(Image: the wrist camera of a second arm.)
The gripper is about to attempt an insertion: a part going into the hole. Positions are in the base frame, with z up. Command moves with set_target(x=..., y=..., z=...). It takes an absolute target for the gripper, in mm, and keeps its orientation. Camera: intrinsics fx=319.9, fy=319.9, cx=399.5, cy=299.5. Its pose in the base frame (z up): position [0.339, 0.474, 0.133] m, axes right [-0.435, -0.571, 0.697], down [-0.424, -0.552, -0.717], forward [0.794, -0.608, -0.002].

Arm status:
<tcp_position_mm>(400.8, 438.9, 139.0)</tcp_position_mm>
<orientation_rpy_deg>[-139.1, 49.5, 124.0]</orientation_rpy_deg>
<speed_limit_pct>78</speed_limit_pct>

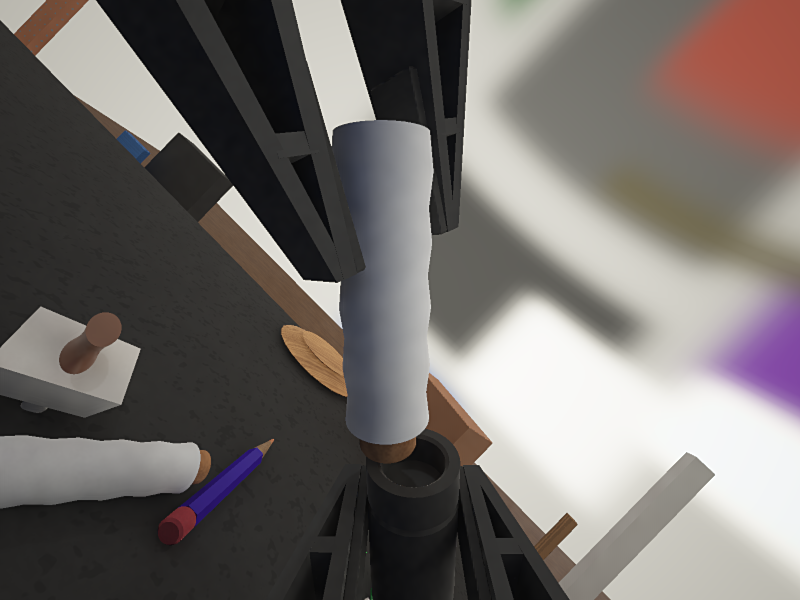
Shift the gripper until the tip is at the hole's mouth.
set_target(x=394.8, y=436.0, z=141.8)
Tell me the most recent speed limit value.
78%
